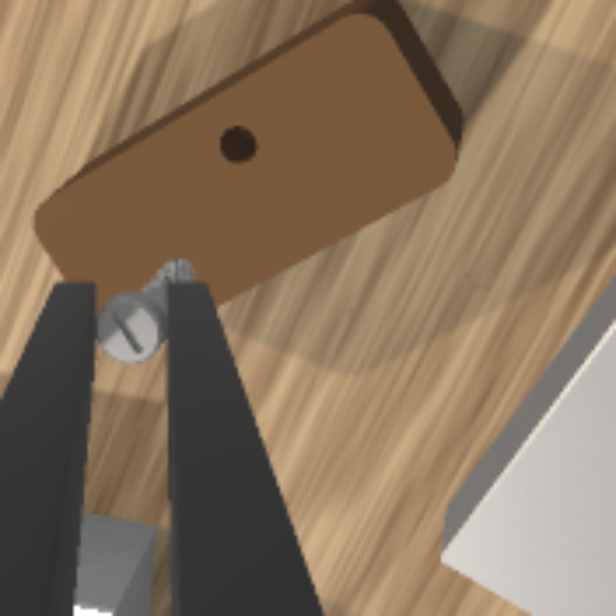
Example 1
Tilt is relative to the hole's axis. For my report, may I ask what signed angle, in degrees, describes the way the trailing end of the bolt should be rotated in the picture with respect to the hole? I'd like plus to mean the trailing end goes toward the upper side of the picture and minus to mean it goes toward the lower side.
-2°

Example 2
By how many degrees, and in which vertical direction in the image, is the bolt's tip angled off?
2° down

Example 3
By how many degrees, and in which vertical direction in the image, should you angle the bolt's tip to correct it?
2° up

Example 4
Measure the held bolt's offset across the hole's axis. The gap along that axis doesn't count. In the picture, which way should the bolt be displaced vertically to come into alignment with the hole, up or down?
Up
